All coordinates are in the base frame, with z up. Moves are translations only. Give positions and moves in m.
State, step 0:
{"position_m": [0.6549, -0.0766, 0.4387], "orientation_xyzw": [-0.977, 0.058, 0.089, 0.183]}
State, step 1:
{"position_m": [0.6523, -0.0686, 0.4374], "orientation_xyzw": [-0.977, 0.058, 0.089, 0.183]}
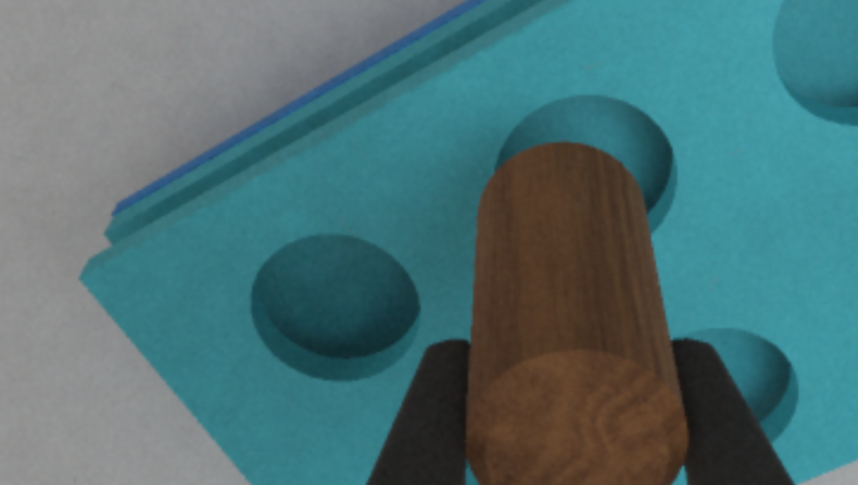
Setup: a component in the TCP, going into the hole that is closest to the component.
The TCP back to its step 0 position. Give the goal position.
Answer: [0.6549, -0.0766, 0.4387]
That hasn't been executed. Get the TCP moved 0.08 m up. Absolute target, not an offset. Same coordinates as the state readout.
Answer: [0.6523, -0.0686, 0.5174]
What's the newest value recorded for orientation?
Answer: [-0.977, 0.058, 0.089, 0.183]
